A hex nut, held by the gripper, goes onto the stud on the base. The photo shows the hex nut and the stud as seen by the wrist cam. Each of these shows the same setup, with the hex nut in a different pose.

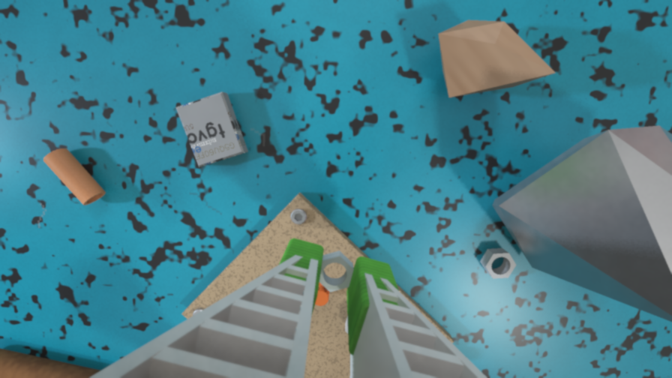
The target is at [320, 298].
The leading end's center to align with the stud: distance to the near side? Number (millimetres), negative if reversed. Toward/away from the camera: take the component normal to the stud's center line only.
-16.9
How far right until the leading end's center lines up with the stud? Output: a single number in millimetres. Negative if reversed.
-3.8

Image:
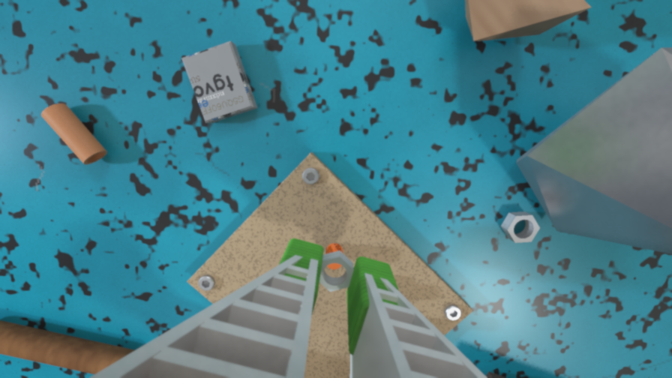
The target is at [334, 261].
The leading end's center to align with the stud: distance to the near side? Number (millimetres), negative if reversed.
-1.7
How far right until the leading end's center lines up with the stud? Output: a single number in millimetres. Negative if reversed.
-0.4

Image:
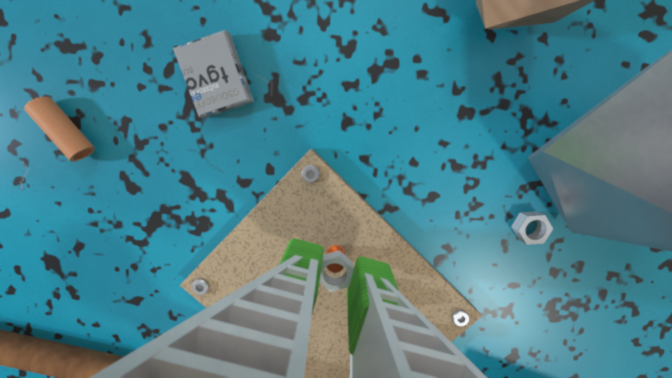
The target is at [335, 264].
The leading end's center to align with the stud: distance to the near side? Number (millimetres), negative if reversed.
0.0
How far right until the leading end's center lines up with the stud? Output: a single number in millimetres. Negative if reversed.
0.0
